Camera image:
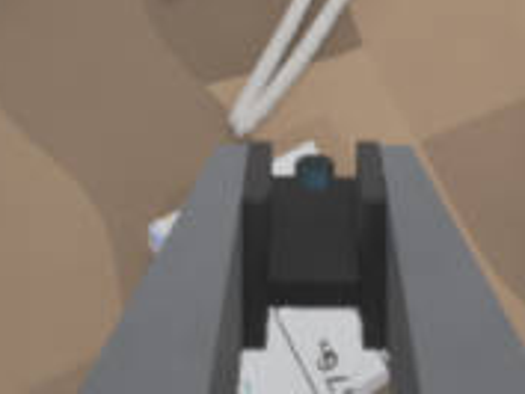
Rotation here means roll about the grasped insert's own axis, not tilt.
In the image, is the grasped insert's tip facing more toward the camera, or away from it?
Away
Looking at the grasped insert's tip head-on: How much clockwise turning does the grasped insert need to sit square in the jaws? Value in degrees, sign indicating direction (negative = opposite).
1
